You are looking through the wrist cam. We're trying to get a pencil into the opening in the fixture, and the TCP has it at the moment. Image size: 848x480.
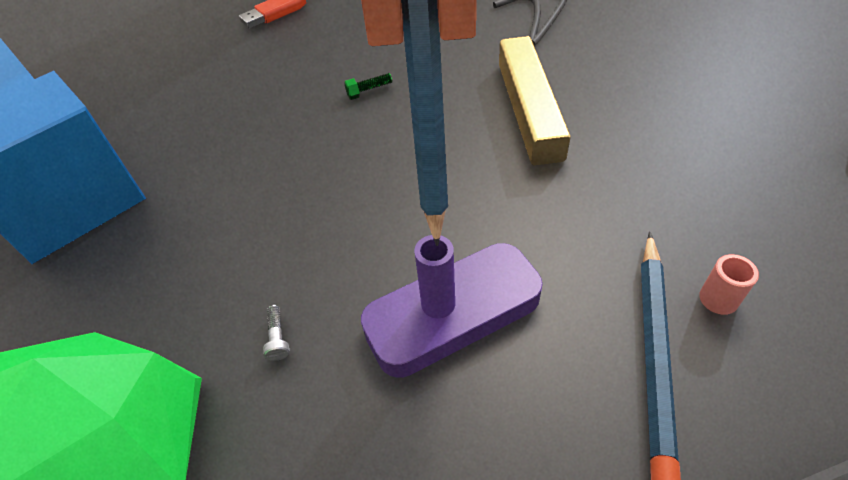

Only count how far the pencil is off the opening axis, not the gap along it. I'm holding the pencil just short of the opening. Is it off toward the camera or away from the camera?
It's off away from the camera.
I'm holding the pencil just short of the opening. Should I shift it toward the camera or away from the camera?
I should shift it toward the camera.
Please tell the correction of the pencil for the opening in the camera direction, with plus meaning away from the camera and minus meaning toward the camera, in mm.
-0.7 mm
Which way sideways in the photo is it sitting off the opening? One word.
right
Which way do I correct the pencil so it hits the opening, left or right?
left
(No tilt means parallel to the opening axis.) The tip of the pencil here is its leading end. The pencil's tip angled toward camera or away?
toward
